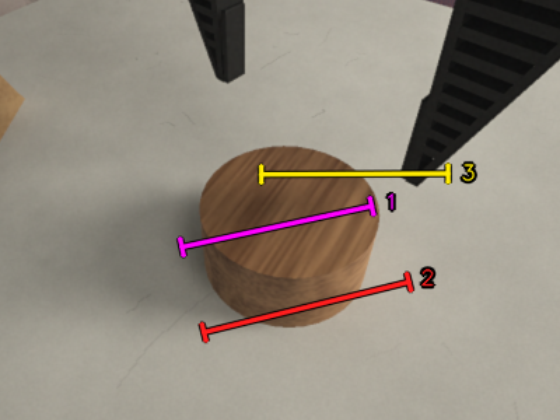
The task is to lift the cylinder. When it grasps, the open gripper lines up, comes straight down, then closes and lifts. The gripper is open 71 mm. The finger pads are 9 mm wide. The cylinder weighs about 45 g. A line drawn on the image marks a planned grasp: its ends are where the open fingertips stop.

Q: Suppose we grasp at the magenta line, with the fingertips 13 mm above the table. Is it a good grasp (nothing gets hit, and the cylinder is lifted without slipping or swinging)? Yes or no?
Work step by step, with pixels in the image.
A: Open fingertips: (181, 247) and (371, 206)
Way in: clear.
The fingers overlap it by 15 mm from their tips.
Width at the pads: 57 mm
Once gripped, the pads press on it head-on.
Weight: about 45 g
Center of mass: (286, 231), 4 mm horizontally from the middle of where it's gripped
The pads can hold that.
Answer: Yes
